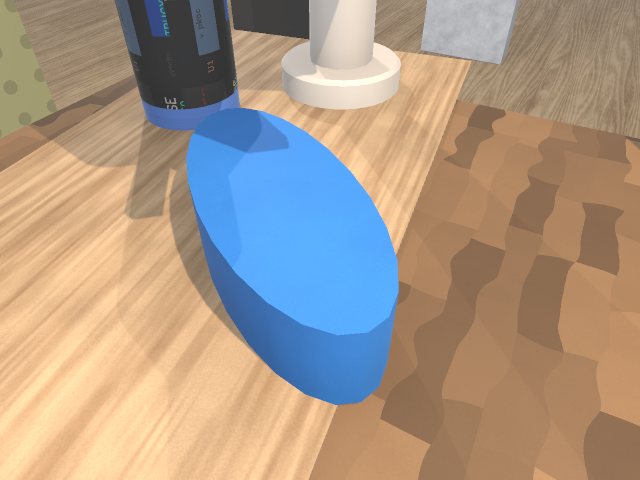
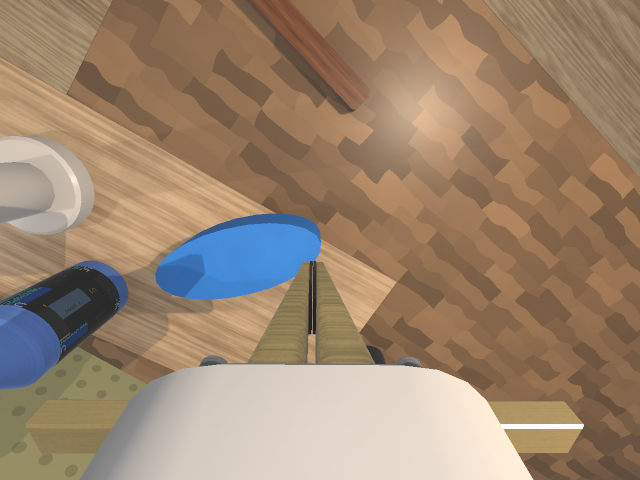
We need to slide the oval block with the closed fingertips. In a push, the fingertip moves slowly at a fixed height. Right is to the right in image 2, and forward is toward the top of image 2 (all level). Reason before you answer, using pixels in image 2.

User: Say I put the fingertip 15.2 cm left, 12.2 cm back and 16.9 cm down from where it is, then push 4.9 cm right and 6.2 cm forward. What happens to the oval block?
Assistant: Center of mass: [242, 255]
Path: [172, 314] to [211, 260]
Looking along the push, its line passes 2.1 cm left of the center of mass.
Pushing on the left turns it clockwise.
Answer: It slides, and turns clockwise by about 20° (seen from above).
